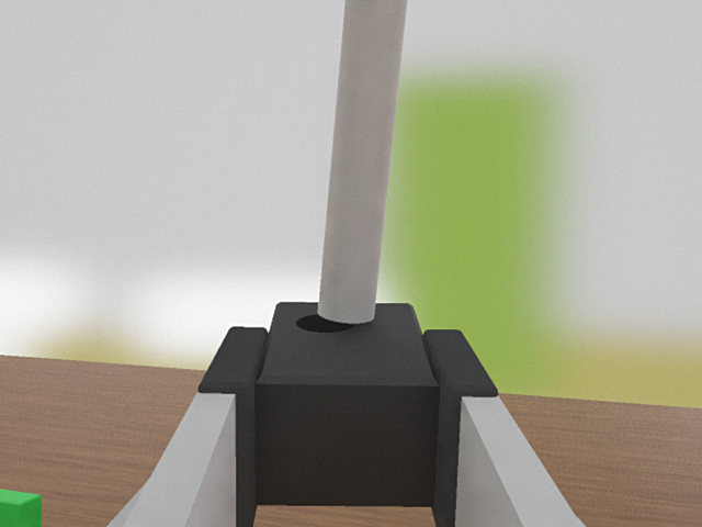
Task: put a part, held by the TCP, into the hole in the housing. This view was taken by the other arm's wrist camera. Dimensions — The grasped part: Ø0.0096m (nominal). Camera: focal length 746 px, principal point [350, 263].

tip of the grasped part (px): [345, 314]
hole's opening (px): [325, 323]
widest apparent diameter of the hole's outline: 59 px
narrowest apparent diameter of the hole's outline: 19 px
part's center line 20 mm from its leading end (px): [357, 197]
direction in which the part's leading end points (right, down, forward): [-0.09, 0.97, 0.22]
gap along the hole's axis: 1 mm
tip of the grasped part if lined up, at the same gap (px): [325, 316]
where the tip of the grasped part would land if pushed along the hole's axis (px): [345, 320]

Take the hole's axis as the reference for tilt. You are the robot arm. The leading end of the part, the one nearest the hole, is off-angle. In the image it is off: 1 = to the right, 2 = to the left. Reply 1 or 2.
2

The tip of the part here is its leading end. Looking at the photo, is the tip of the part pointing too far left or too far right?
It's pointing too far left.

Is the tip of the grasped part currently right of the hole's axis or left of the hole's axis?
right

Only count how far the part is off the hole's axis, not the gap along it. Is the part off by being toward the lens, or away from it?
Away from the lens, 2 mm.

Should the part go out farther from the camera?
No

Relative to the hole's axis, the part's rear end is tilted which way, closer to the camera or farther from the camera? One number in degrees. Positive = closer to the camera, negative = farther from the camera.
-1
